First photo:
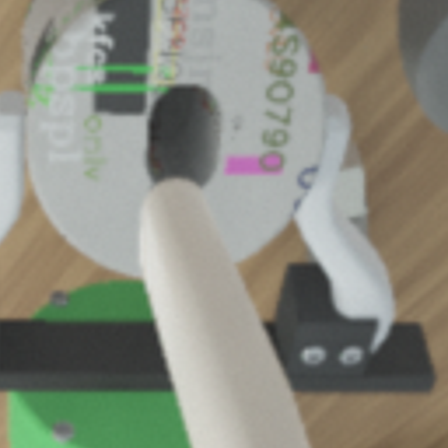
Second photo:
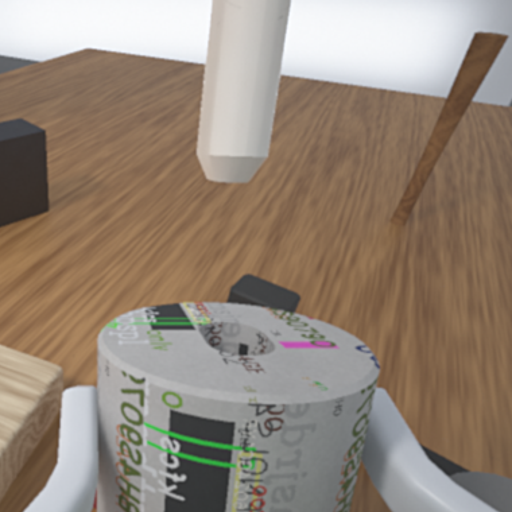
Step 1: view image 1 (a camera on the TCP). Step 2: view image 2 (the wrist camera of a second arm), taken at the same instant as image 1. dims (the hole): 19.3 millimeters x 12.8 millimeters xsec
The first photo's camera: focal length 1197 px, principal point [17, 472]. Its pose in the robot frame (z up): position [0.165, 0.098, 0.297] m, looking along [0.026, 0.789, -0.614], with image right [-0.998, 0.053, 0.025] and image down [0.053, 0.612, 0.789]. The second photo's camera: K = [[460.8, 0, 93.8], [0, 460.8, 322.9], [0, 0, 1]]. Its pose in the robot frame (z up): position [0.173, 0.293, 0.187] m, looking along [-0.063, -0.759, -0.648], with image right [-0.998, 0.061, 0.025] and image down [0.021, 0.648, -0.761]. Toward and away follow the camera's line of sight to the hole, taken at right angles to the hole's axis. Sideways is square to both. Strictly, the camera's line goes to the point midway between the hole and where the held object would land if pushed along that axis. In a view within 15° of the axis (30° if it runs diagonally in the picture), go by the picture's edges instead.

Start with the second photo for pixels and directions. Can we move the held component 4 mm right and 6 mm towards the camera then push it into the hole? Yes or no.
No. That move goes the wrong way. Swing the held component's rear end 2 degrees left and 3 degrees away from the camera, pivoting on its leading end. Shift the held component 4 mm right and 6 mm away from the camera. Then guide it straight in.
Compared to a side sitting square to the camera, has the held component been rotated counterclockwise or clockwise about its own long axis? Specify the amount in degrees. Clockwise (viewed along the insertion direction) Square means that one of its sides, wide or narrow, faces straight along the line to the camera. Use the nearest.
counterclockwise, 15 degrees
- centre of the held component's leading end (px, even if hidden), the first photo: [168, 221]
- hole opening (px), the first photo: [183, 140]
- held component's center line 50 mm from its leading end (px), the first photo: [225, 378]
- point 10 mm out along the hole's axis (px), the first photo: [190, 156]
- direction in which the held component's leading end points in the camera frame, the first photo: [-0.03, -0.55, 0.84]
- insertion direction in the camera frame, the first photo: [0.00, -0.50, 0.87]
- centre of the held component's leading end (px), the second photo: [226, 180]
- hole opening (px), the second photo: [235, 337]
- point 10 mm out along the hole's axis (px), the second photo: [240, 288]
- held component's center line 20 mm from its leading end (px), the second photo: [244, 43]
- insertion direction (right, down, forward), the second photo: [0.00, 0.95, 0.32]
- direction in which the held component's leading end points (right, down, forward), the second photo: [-0.02, 0.93, 0.37]
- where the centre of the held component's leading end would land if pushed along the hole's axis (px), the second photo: [212, 345]
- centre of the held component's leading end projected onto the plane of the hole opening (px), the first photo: [149, 166]
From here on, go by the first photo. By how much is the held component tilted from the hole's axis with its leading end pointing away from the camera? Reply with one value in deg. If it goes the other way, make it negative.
-3
